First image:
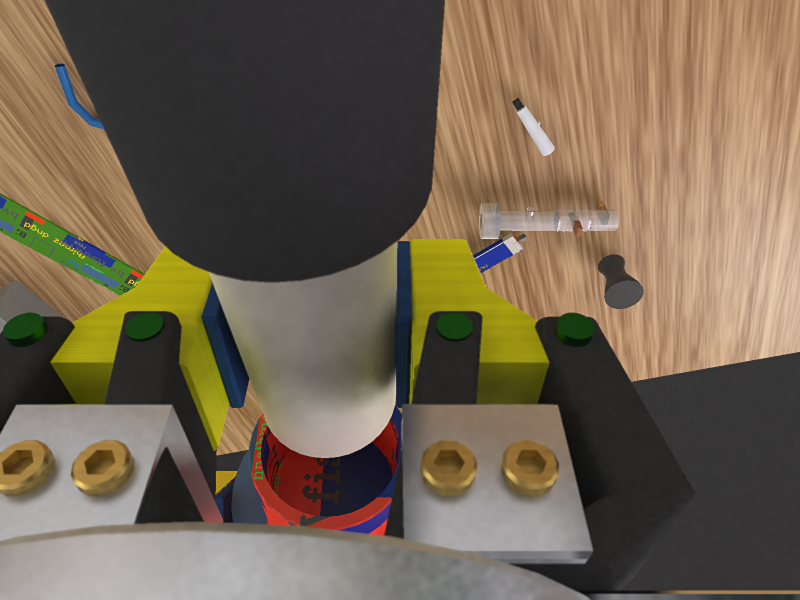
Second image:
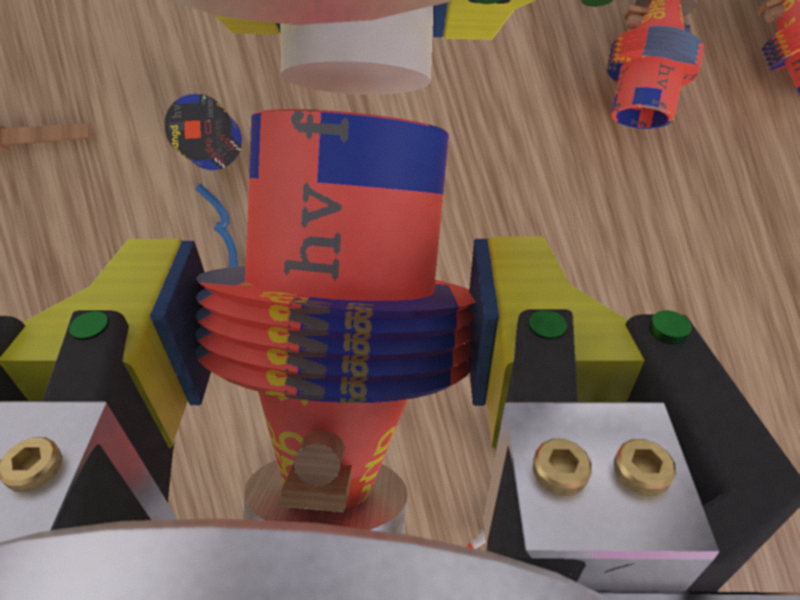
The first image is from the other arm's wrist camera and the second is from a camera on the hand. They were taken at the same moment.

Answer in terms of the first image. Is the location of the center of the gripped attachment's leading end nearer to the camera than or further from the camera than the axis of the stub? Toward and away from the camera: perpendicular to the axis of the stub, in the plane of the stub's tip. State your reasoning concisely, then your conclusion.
The first image: leading end at [330, 446], stub at [329, 394]
The second image: leading end at [351, 125], stub at [356, 79]
Let g be the gap along the axis, d the offset away from the first image's camera, and s the offset to the right in the first image
s ≈ -1.5 mm
In the first image it looks 9.5 mm out along the axis: 0.49 g - 0.87 d - 0.01 s = 9.5
In the second image it looks 6.6 mm out along the axis: 0.98 g + 0.2 d + 0.03 s = 6.6
Solving: g = 8.1 mm, d = -6.4 mm
=> Nearer
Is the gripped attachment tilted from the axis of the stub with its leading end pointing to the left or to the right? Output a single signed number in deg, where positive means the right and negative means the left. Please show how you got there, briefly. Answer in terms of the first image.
Leading end at [330, 446]
50 mm back along its center line: [337, 524]
If it were straight, that would be at [347, 527]
The difference has a component of 9.2 px to the left
At about 3.98 px/mm, that's 9.2 / 3.98 = 2.3 mm
Its back end leans asin(2.3 / 50) = 3° that way, so its leading end points to the right
=> 3
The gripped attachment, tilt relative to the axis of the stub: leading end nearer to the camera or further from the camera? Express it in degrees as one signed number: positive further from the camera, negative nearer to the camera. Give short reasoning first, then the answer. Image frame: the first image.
Leading end at [330, 446]
50 mm back along its center line: [337, 524]
If it were straight, that would be at [347, 527]
The difference has a component of 5.2 px further from the camera
At about 3.97 px/mm, that's 5.2 / 3.97 = 1.3 mm
Its back end leans asin(1.3 / 50) = 1° that way, so its leading end points nearer to the camera
=> -1
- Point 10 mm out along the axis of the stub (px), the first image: [333, 419]
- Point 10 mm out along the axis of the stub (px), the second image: [355, 143]
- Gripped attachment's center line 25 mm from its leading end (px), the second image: [340, 285]
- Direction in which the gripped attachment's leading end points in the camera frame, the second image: [0.08, -0.98, -0.18]
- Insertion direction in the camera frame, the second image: [0.03, -0.99, -0.16]
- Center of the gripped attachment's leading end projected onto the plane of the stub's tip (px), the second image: [352, 70]
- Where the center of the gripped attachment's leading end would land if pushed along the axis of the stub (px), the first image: [326, 427]
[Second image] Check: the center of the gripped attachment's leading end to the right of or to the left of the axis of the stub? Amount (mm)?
Left, 0.6 mm
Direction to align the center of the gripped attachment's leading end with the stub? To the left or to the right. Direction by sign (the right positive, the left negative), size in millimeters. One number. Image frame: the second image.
0.6
